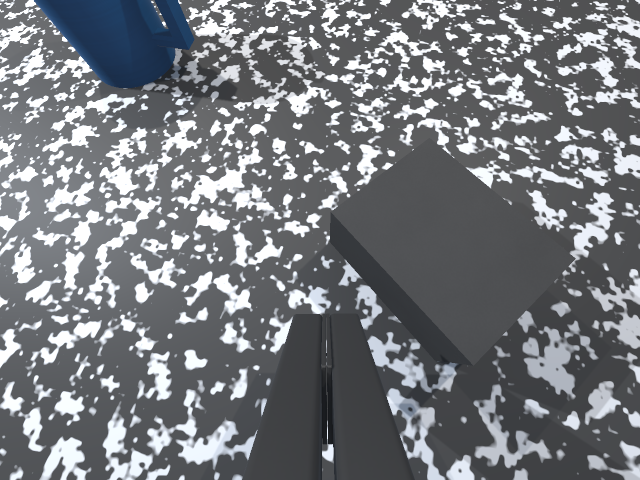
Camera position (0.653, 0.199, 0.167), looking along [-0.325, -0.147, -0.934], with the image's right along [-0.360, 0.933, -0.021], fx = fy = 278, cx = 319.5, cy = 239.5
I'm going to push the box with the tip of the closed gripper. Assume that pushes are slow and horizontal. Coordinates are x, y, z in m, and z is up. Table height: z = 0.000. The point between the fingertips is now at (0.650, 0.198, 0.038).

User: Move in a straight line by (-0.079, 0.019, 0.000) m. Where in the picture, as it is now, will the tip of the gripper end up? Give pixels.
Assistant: (413, 203)

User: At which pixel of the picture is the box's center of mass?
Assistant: (432, 248)

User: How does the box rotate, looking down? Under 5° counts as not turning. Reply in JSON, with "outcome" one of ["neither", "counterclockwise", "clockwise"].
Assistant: {"outcome": "clockwise"}

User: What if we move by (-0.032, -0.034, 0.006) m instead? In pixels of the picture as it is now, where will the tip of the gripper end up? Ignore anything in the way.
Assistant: (283, 246)

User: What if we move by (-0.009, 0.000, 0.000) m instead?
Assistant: (333, 320)

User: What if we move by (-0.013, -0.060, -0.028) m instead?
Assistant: (236, 277)

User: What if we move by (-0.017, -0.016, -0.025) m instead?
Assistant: (309, 298)
